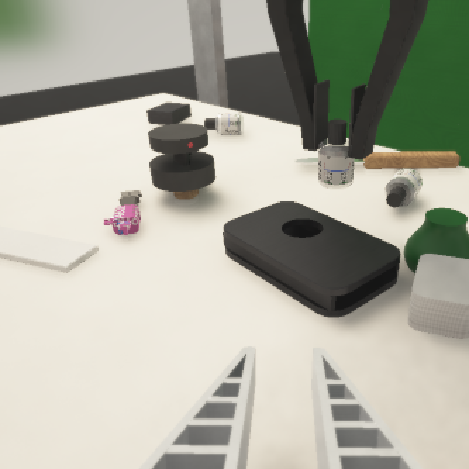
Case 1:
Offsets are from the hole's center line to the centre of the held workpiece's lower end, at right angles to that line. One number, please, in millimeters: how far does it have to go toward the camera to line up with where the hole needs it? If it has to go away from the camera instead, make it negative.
+29.3 mm
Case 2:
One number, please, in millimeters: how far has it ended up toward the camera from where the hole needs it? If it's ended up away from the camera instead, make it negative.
-29.3 mm
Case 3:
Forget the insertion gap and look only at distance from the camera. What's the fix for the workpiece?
Move it toward the camera.
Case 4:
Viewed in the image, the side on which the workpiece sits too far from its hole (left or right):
Right
